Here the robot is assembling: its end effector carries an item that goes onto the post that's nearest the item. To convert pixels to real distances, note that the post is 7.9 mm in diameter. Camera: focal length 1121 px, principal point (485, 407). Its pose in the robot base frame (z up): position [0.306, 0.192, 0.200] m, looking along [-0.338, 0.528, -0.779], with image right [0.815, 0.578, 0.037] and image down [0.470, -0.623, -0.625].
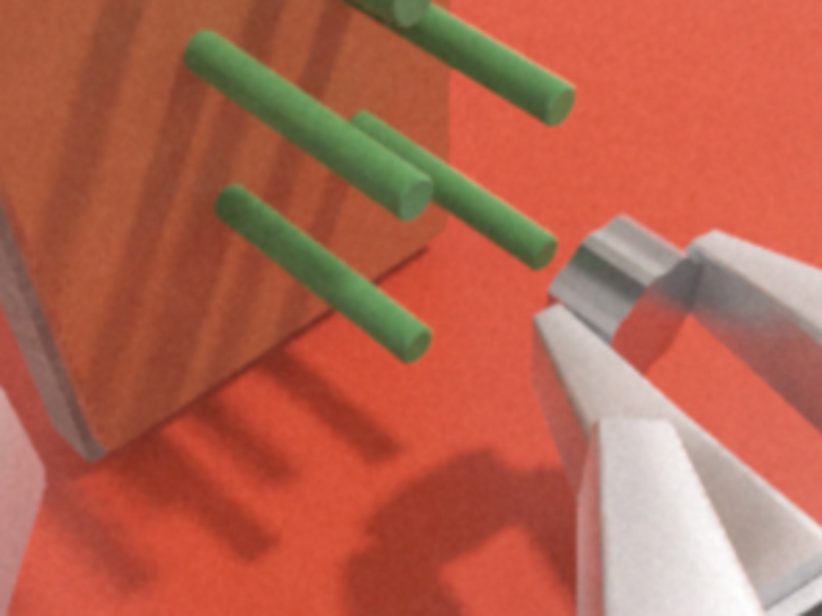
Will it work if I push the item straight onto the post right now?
Yes. It's lined up and straight, so guide it straight on.
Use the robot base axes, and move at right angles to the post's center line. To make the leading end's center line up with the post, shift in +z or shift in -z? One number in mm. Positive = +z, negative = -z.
0.1
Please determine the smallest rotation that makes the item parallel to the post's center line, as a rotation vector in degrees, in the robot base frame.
[0, 0, 0]
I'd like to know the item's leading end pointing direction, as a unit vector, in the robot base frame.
[-0.99, 0.15, 0.00]
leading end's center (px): (589, 284)
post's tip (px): (546, 255)
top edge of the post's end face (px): (556, 240)
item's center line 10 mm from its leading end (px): (630, 312)
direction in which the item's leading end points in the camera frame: [-0.72, -0.56, 0.41]
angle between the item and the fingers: 14°
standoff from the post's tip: 10.7 mm
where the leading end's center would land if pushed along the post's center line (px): (546, 255)
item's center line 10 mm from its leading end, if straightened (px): (630, 312)
